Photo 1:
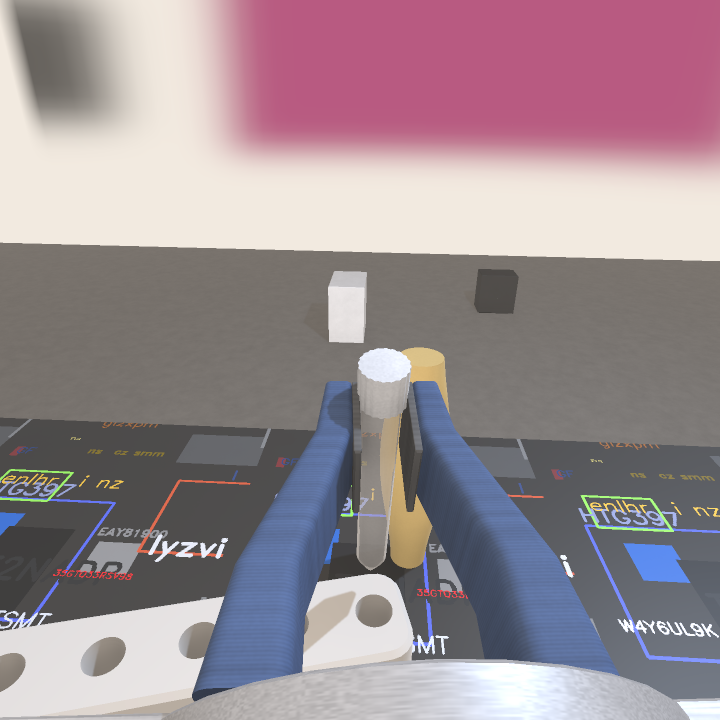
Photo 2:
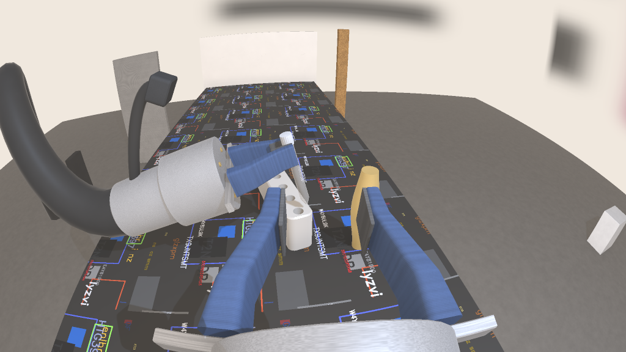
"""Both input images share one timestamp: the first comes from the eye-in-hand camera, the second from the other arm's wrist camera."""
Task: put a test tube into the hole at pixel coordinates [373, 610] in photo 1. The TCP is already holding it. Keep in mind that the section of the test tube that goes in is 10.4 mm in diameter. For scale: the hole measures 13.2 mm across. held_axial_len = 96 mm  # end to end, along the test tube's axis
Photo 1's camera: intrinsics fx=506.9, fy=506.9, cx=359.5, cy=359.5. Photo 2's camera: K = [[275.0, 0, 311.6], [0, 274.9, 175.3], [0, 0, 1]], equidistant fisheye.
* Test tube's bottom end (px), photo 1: (370, 566)
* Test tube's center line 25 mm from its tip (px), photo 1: (373, 528)
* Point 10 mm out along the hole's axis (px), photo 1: (374, 590)
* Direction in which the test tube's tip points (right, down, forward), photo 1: [-0.02, 0.77, 0.64]
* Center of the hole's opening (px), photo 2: (298, 211)
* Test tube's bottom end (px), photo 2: (306, 203)
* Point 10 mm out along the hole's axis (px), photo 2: (298, 204)
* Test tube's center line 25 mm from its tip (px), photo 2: (301, 187)
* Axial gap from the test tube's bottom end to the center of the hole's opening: 9 mm
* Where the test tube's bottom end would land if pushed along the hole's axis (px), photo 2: (306, 209)
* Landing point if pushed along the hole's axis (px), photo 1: (369, 585)
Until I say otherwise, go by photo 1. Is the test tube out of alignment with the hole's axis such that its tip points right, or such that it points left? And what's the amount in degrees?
1° left
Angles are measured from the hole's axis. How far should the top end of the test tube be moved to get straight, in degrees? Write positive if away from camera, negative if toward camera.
+14°
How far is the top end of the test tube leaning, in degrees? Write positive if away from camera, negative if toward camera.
-14°
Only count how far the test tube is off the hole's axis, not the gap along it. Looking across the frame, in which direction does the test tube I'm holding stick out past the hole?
To the left.
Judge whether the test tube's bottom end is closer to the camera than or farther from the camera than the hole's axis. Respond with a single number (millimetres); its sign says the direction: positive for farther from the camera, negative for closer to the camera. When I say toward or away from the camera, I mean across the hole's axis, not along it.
11
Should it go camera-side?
Yes.
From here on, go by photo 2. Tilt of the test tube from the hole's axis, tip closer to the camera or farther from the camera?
Farther
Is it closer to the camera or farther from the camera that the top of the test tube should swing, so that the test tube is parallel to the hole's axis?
Farther
